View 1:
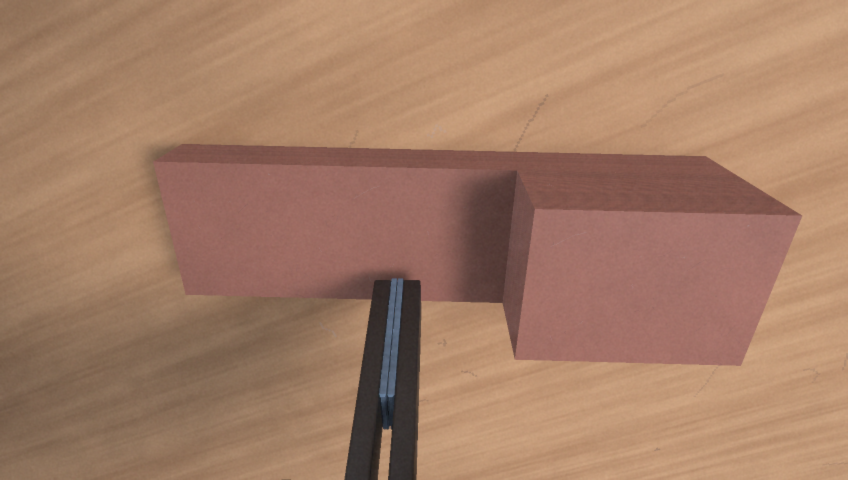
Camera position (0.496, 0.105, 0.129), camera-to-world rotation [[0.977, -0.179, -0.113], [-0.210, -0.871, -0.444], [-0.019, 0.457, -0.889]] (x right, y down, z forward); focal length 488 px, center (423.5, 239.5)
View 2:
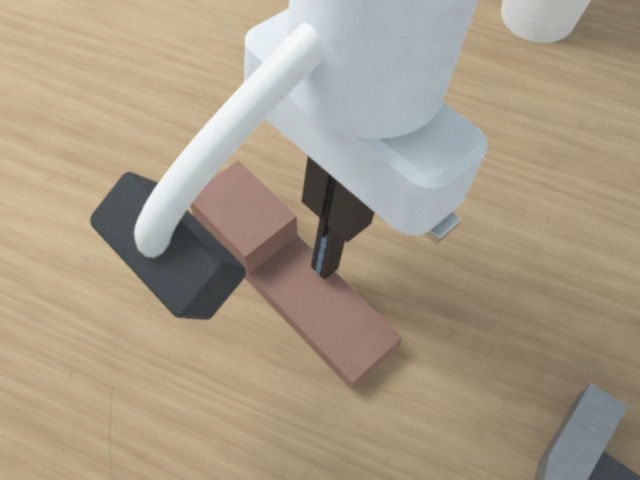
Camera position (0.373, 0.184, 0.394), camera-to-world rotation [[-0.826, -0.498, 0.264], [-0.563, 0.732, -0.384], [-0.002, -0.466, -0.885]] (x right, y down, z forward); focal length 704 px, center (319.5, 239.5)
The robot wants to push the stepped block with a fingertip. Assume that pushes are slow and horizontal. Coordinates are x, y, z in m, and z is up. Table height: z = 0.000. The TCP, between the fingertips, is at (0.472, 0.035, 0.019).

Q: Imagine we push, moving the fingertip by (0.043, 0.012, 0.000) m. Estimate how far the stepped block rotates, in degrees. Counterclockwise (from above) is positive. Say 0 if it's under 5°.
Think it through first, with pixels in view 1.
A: The push goes from (398, 294) to (555, 226).
In view 1, it goes mostly right.
The center of mass is at (502, 240). Projected to the push's height, it's at (504, 248).
The push's line passes through the center of mass.
Pushing right, through the center of mass, slides it with almost no turn.
Answer: 0
